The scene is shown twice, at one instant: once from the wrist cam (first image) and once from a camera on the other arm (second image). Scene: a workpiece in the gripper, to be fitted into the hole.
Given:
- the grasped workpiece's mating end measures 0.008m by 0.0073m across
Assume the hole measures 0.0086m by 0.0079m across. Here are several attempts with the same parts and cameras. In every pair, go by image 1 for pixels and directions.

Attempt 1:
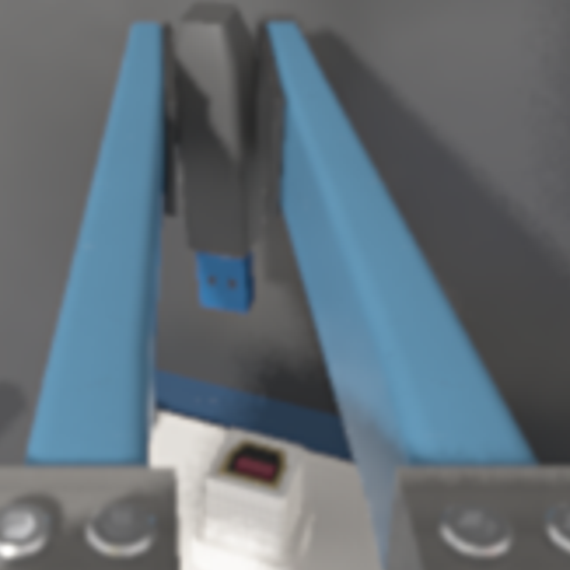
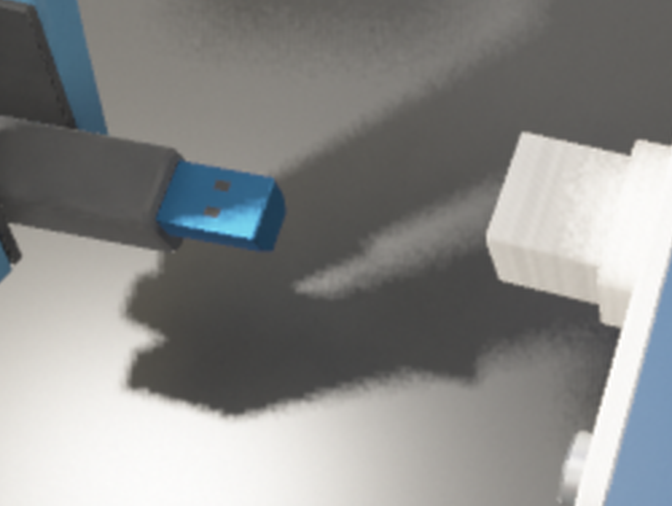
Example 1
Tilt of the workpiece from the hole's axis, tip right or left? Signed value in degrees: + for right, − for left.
5.0
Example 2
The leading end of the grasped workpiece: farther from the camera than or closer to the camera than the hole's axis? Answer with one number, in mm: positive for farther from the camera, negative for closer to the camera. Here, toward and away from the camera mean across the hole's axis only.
6.5
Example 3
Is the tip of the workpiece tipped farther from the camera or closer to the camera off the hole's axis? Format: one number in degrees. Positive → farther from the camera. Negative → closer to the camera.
1.8
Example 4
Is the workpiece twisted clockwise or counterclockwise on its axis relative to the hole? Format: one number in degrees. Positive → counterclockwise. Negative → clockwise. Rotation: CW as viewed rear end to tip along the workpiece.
-0.5
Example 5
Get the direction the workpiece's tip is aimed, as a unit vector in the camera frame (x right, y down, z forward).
[0.10, 0.89, 0.44]
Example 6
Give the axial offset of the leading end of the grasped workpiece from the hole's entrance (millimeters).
28.7 mm

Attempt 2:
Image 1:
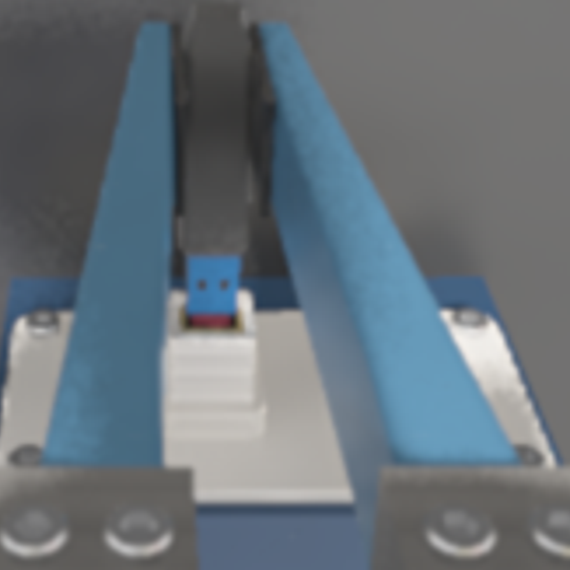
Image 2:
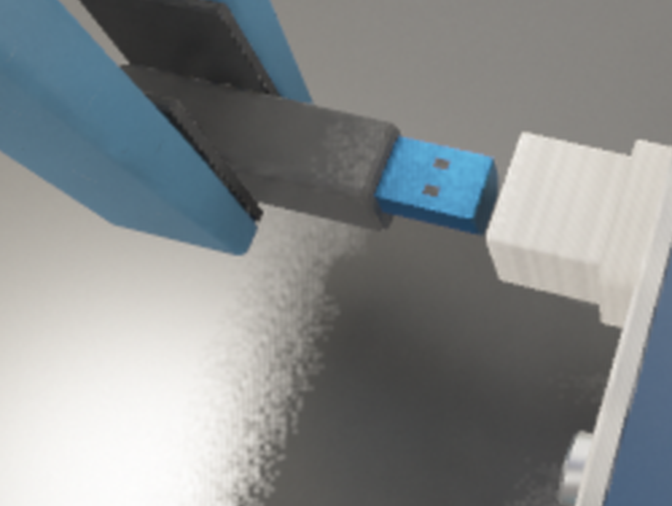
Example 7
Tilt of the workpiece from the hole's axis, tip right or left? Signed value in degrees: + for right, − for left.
0.0
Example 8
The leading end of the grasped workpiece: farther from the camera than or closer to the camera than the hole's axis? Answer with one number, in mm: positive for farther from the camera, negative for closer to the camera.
0.0
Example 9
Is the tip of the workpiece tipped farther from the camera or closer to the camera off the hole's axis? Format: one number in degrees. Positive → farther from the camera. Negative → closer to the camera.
0.0
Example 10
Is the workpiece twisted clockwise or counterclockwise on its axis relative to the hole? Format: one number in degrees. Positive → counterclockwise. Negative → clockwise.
0.0
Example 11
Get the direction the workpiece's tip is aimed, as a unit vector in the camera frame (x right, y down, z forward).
[0.01, 0.91, 0.42]
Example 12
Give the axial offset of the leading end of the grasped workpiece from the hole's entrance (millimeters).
2.8 mm

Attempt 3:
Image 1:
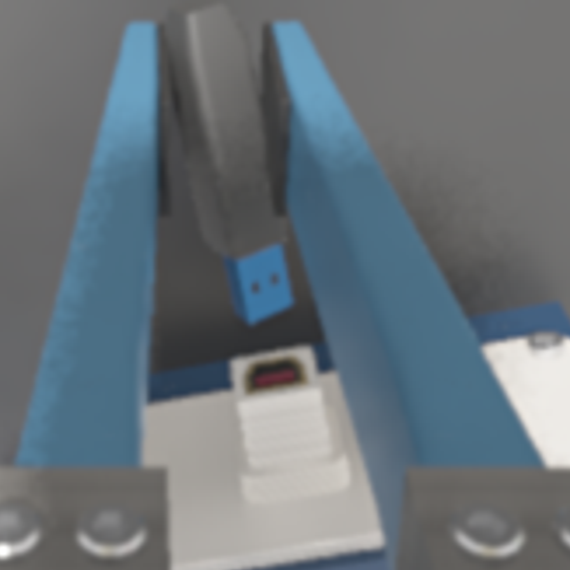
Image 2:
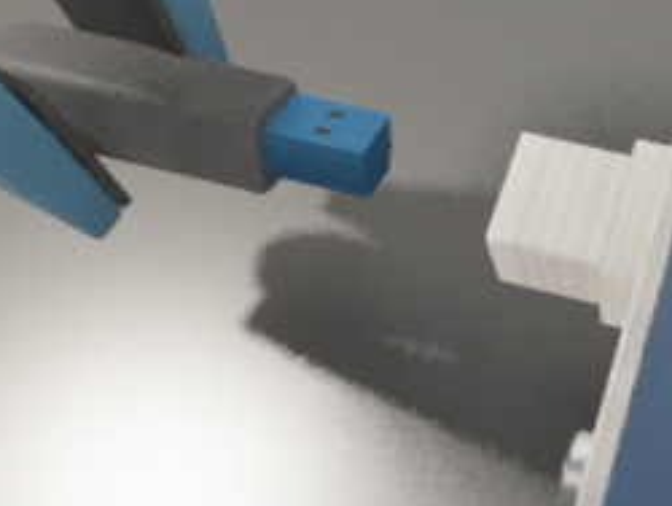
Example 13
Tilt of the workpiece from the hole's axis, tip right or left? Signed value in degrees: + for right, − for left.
0.0
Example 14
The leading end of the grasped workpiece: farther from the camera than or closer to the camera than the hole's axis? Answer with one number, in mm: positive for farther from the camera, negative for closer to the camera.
-4.5
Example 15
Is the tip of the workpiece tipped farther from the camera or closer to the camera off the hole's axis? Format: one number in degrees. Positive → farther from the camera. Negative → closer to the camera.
0.0
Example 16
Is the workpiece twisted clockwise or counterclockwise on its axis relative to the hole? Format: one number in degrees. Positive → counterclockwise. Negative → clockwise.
26.3
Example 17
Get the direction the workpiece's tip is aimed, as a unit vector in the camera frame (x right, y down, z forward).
[0.22, 0.93, 0.30]
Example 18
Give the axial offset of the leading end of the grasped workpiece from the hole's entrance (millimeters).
15.4 mm

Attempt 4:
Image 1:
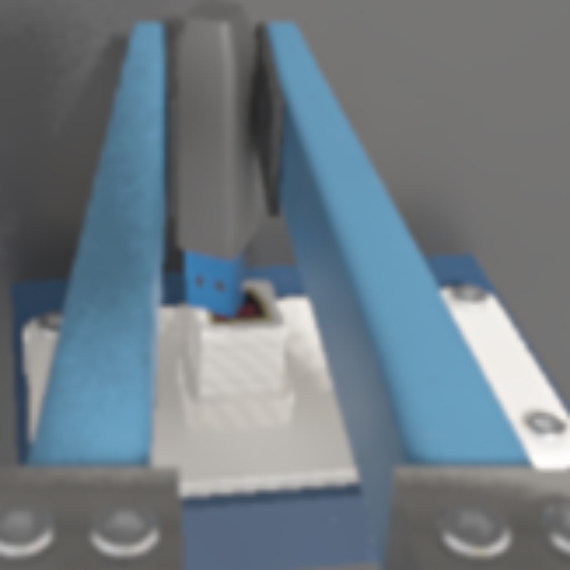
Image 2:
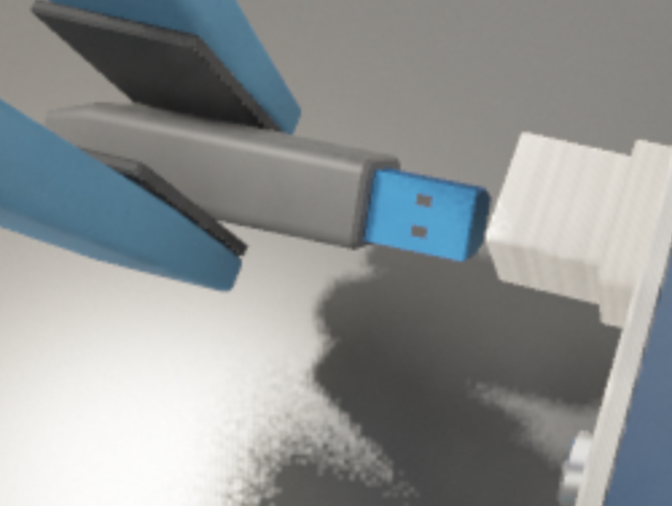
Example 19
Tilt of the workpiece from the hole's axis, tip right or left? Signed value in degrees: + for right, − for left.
1.7
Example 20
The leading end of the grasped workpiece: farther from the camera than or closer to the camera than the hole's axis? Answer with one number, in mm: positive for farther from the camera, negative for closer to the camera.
-2.3
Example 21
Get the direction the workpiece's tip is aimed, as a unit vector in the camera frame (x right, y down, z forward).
[0.04, 0.91, 0.42]
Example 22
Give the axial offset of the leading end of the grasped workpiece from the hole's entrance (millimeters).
2.5 mm

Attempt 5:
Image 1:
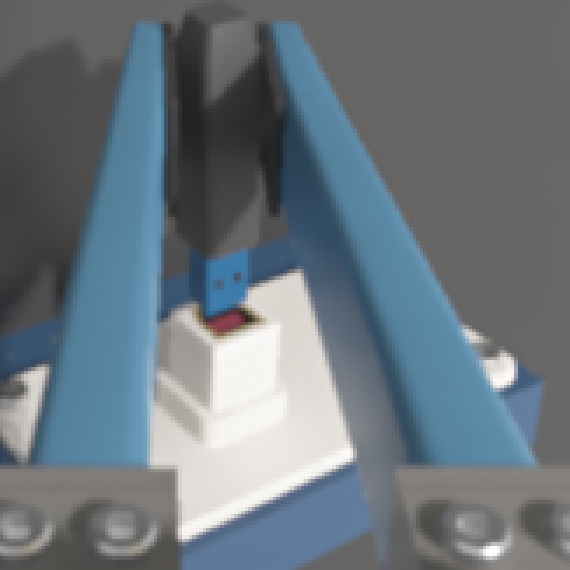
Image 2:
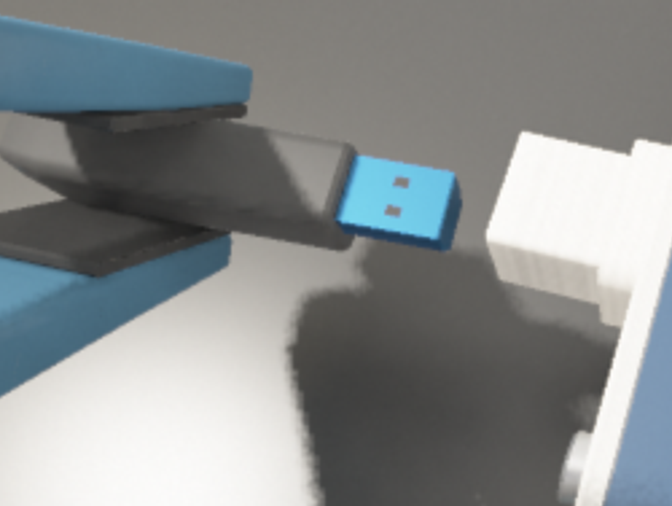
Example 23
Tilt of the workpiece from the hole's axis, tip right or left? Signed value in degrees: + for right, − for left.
2.0
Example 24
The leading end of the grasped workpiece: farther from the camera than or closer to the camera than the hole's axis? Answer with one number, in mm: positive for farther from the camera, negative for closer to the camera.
-3.3
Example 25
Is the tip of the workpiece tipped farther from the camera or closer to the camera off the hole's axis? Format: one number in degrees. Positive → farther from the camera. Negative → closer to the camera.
3.9
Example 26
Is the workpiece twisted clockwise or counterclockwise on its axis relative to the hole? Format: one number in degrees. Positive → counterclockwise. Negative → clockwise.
-3.5
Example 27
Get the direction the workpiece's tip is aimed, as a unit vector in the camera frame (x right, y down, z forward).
[0.03, 0.89, 0.45]
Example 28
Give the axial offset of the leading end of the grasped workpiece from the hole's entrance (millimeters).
5.8 mm

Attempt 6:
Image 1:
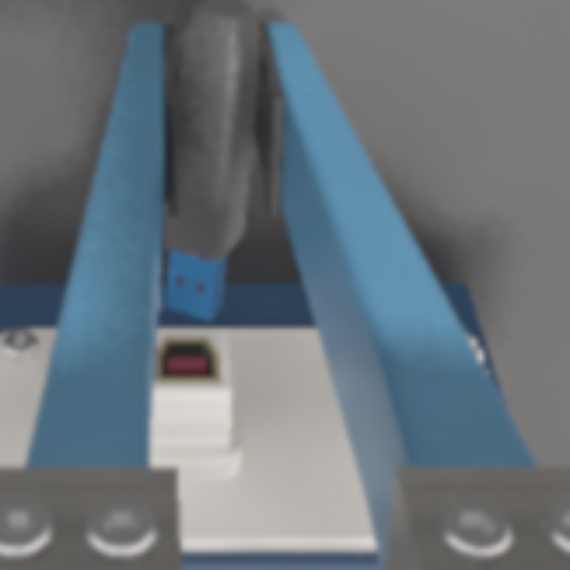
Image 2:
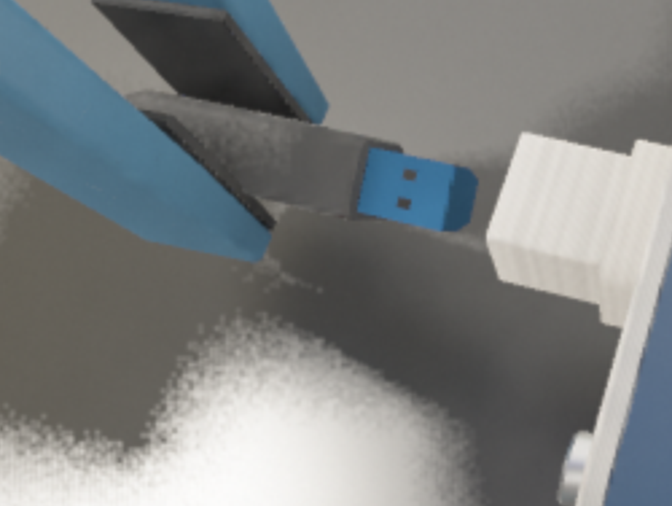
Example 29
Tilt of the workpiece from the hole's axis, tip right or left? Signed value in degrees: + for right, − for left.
-3.2
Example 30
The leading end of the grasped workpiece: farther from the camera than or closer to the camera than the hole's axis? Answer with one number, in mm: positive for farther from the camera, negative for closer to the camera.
5.2
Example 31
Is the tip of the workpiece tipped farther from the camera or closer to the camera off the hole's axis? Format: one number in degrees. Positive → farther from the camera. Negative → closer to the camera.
-9.9
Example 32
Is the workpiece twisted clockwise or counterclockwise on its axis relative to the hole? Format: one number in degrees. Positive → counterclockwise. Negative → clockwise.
-25.9
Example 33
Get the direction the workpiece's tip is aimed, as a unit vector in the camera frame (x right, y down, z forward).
[-0.05, 0.92, 0.39]
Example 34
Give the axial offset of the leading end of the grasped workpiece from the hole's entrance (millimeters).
7.4 mm
